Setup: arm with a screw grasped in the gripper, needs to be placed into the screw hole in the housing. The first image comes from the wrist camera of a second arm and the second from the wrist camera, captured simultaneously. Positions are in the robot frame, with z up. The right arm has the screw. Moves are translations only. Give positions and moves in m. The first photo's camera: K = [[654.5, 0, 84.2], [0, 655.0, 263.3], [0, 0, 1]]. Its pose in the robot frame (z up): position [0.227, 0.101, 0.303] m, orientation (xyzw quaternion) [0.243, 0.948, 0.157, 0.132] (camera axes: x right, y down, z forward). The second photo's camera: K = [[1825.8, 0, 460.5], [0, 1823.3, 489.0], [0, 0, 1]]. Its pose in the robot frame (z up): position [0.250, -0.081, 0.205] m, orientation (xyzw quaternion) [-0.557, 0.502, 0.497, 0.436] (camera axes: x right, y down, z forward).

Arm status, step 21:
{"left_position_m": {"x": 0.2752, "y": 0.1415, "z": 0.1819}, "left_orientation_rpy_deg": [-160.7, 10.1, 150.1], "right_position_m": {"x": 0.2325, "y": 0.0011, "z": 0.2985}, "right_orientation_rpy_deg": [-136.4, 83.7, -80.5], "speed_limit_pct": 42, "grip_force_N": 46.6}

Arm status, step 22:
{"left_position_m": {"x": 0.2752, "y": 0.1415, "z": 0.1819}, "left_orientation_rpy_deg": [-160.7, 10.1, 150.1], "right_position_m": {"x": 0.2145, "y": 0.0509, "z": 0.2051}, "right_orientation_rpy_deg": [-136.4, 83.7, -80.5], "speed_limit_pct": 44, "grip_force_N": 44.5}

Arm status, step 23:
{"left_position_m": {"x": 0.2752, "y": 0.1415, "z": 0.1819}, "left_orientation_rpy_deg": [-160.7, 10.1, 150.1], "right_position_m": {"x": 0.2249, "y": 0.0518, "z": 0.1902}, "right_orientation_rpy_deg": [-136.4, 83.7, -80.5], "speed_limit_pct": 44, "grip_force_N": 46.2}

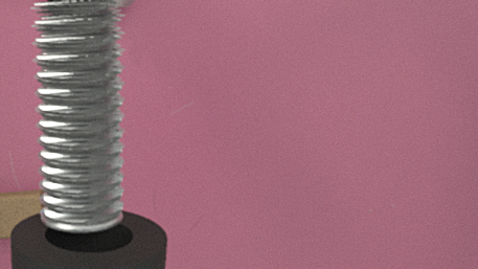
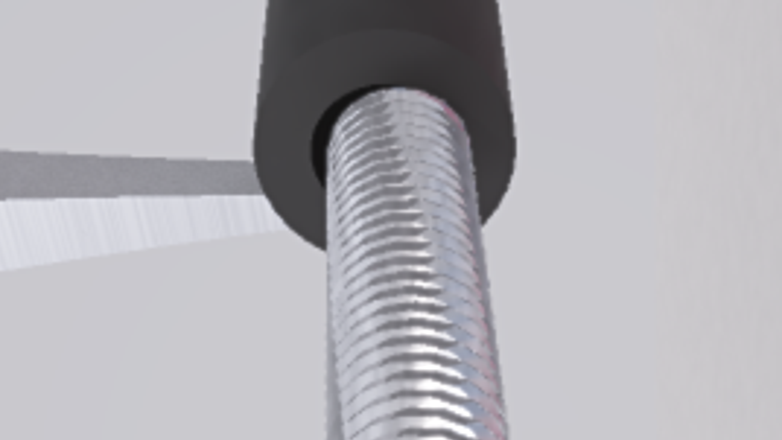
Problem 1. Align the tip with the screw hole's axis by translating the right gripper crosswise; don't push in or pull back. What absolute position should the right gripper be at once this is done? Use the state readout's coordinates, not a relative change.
{"x": 0.2236, "y": 0.0527, "z": 0.1916}

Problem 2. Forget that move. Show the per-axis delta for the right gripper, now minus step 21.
{"x": -0.0076, "y": 0.0507, "z": -0.1083}
